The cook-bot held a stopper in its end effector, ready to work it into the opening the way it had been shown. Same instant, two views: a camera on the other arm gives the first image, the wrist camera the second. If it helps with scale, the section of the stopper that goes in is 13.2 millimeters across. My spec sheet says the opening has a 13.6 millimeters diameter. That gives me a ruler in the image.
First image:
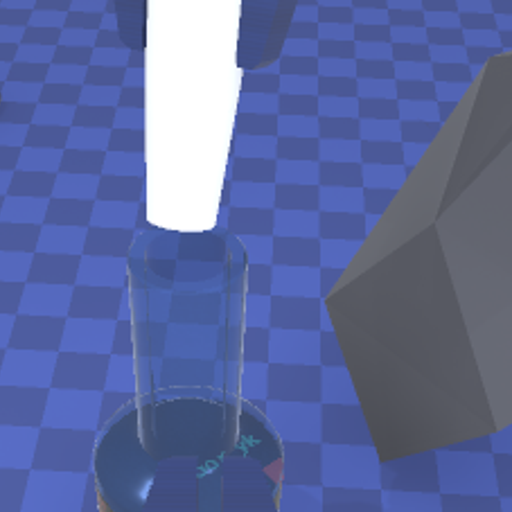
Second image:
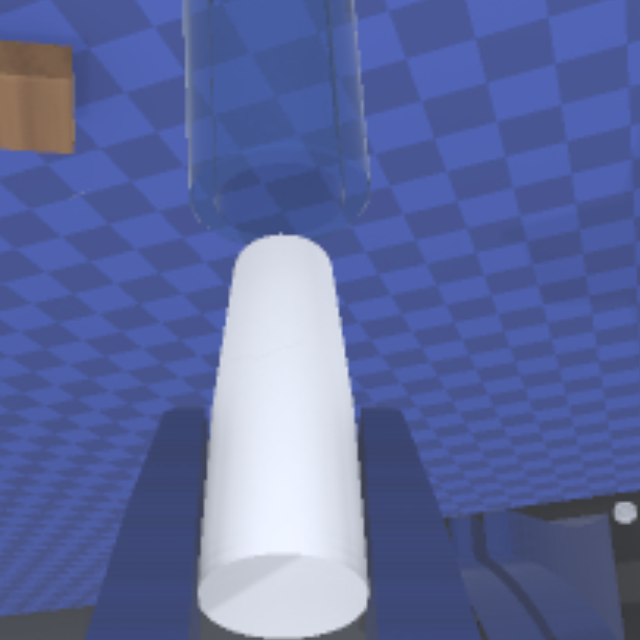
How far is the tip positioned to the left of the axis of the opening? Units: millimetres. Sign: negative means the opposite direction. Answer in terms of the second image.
0.2
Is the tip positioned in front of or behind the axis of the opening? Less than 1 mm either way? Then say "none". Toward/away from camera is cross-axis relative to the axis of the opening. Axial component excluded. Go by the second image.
behind
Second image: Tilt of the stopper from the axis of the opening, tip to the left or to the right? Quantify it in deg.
right, 2°
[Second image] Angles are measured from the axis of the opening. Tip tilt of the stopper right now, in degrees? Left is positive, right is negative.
-2°
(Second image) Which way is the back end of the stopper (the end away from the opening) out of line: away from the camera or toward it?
Toward it
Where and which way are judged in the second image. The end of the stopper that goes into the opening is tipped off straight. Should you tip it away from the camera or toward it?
toward
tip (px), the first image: [181, 220]
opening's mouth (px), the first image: [187, 254]
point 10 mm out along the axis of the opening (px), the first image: [187, 197]
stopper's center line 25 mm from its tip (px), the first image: [197, 31]
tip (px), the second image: [283, 273]
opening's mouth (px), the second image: [280, 202]
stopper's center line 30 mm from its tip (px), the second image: [283, 510]
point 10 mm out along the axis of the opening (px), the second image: [285, 288]
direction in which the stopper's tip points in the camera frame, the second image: [0.00, -0.81, 0.58]
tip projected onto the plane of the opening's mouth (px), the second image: [279, 212]
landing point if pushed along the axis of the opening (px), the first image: [181, 261]
